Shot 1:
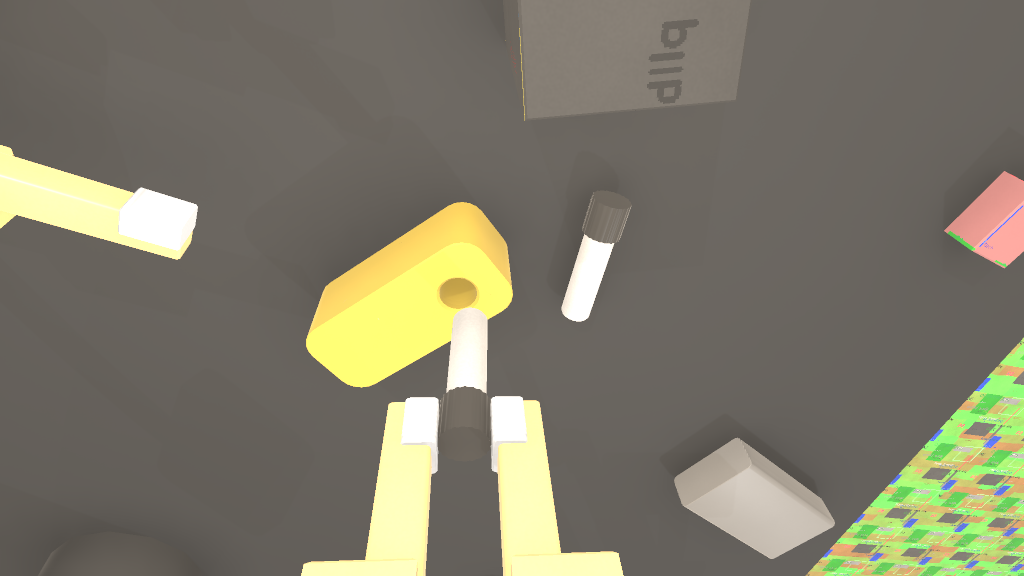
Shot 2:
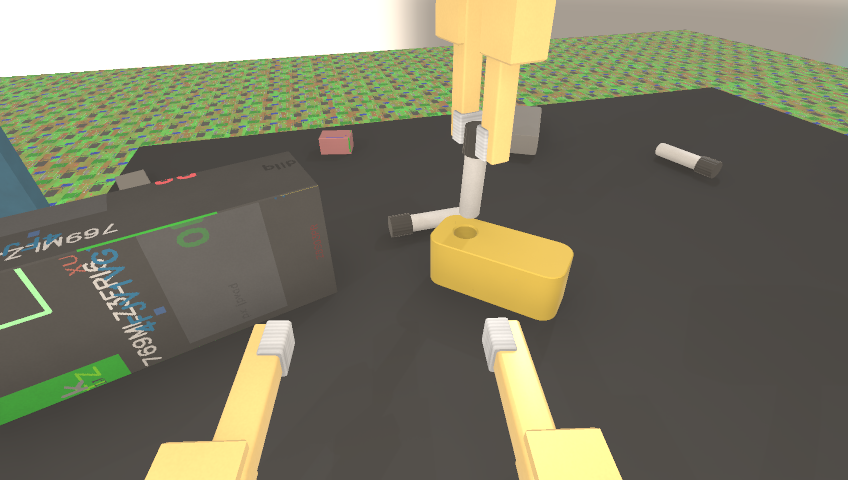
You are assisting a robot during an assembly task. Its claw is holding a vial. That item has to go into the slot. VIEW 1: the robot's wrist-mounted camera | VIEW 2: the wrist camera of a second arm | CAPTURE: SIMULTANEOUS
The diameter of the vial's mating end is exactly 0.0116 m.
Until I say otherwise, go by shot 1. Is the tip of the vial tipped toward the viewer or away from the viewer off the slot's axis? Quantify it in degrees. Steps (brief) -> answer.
Tip at [470, 319]
50 mm back along its center line: [464, 440]
If it were straight, that would be at [471, 436]
The difference has a component of 4.5 px away from the viewer
At about 2.57 px/mm, that's 4.5 / 2.57 = 1.8 mm
Its rear end leans asin(1.8 / 50) = 2° that way, so its tip points toward the viewer
Answer: 2° toward
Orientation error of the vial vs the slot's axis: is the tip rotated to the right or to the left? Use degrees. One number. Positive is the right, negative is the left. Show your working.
Tip at [470, 319]
50 mm back along its center line: [464, 440]
If it were straight, that would be at [471, 436]
The difference has a component of 7.5 px to the left
At about 3.81 px/mm, that's 7.5 / 3.81 = 2.0 mm
Its rear end leans asin(2.0 / 50) = 2° that way, so its tip points to the right
Answer: +2
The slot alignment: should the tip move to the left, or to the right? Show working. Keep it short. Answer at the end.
Tip at [470, 319], slot at [458, 295]
Gap along the axis ≈ 8.4 mm
Pushed straight in, it lands at [470, 304]
Its miss has a component of 12.2 px to the right
Scale that way ≈ 2.92 px/mm
Offset = 12.2 / 2.92 = 4.2 mm
Answer: left
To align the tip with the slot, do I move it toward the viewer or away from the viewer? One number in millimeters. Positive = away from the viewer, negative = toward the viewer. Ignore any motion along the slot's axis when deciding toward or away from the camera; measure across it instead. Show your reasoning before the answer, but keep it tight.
Shot 1: tip at [470, 319], slot at [458, 295]
Shot 2: tip at [468, 213], slot at [465, 231]
Let g be the gap along the axis, d the offset away from shot 1's camera, and s the offset to the right in shot 1
s ≈ 4.2 mm
In shot 1 it looks 8.1 mm out along the axis: 0.58 g + 0.82 d - 0.01 s = 8.1
In shot 2 it looks 10.2 mm out along the axis: 0.82 g + 0.3 d + 0.49 s = 10.2
Solving: g = 8.5 mm, d = 3.9 mm
Answer: -3.9
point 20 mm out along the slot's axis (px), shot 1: [457, 332]
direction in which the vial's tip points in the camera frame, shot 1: [-0.02, -0.59, 0.80]
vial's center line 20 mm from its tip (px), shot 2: [472, 182]
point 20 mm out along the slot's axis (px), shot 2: [467, 200]
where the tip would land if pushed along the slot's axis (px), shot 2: [468, 225]
